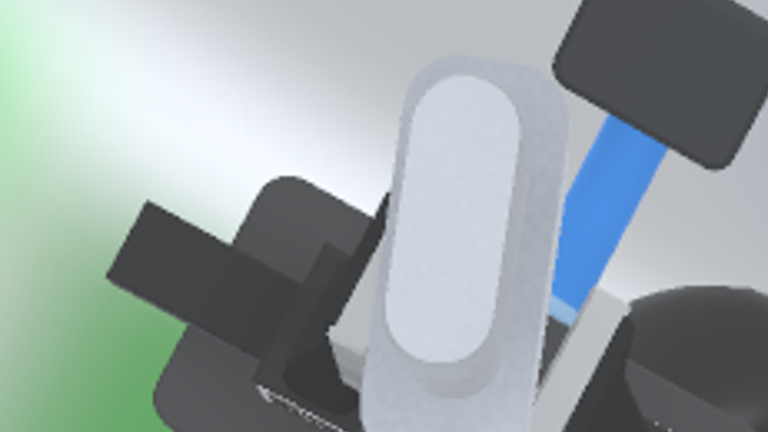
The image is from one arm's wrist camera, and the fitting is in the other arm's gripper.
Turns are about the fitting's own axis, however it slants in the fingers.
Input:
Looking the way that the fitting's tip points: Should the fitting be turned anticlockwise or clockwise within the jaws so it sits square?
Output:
anticlockwise

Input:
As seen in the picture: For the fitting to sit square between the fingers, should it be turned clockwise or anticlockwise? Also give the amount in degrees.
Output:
19° clockwise

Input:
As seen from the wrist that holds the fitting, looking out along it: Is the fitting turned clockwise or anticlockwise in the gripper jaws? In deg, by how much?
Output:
19° clockwise

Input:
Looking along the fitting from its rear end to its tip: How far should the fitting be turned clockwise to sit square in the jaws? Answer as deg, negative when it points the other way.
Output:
-19
